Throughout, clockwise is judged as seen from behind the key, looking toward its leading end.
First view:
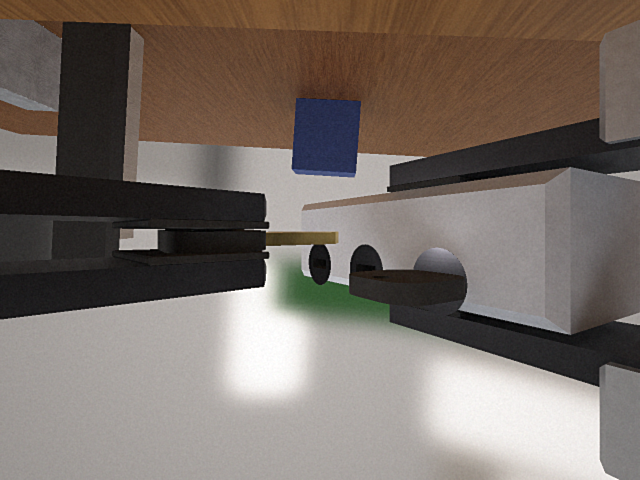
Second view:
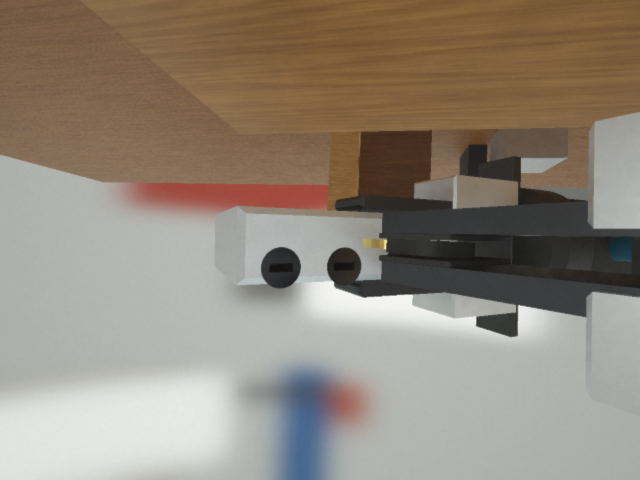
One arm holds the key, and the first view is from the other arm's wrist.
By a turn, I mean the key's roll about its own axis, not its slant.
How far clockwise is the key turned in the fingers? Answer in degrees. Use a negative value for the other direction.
+2
